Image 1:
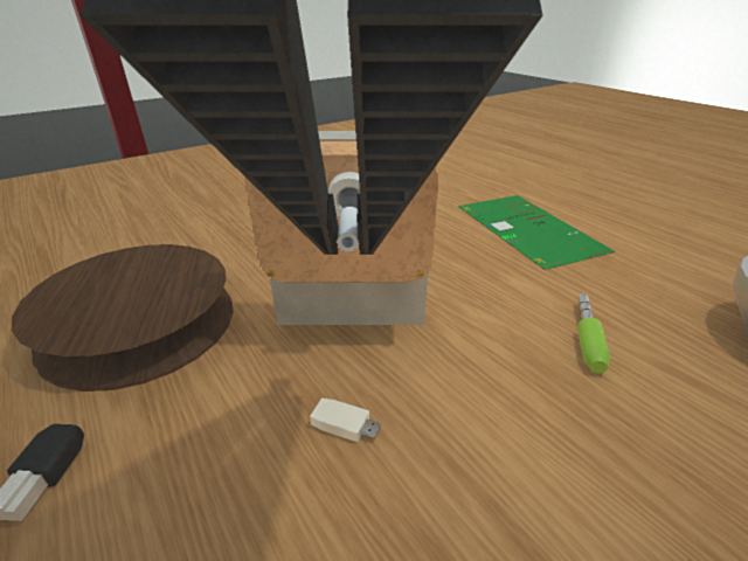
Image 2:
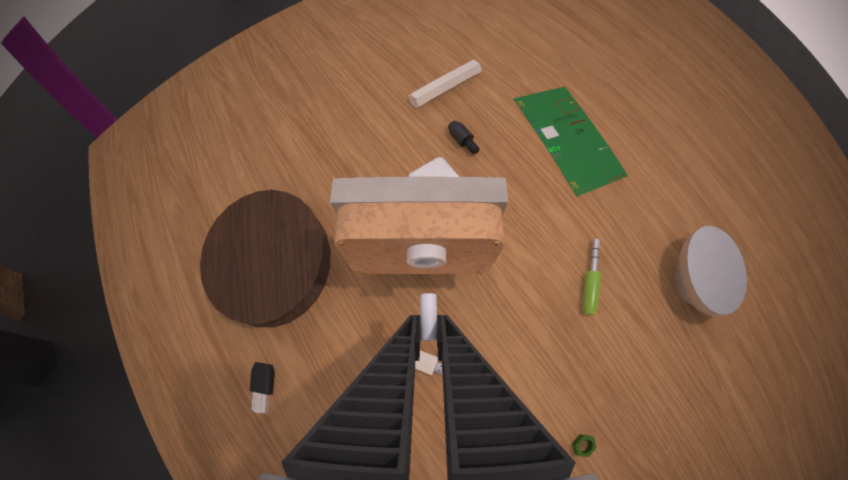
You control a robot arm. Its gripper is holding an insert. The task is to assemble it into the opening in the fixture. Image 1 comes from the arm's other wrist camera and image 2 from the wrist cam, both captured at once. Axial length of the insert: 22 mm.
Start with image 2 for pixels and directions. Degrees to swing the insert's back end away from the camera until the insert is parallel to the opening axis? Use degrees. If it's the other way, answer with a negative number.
0

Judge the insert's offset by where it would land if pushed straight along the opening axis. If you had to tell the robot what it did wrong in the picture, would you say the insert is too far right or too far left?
I'd say it's too far right.

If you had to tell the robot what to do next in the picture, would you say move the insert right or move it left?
I'd say move it left.

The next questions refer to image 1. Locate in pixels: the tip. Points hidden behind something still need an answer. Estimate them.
[350, 215]

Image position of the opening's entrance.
[349, 199]

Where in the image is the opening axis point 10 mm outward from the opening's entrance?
[348, 209]

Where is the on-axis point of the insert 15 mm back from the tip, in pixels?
[348, 232]

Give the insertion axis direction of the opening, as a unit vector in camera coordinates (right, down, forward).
[0.00, -0.57, 0.82]

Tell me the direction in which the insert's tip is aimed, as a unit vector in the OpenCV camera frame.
[-0.01, -0.57, 0.82]

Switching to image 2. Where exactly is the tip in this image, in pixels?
[428, 295]

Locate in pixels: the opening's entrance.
[426, 263]

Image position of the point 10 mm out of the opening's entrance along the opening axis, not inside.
[426, 282]

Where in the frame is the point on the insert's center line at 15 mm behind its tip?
[428, 325]

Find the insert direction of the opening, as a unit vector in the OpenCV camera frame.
[0.00, -0.95, 0.32]

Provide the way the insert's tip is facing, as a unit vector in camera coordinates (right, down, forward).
[-0.01, -0.95, 0.32]

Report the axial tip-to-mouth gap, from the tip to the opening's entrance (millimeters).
17

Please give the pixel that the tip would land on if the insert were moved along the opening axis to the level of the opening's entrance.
[428, 262]

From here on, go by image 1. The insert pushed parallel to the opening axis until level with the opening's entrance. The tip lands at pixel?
[352, 199]

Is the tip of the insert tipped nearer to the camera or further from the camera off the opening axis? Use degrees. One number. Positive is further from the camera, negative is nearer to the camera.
0
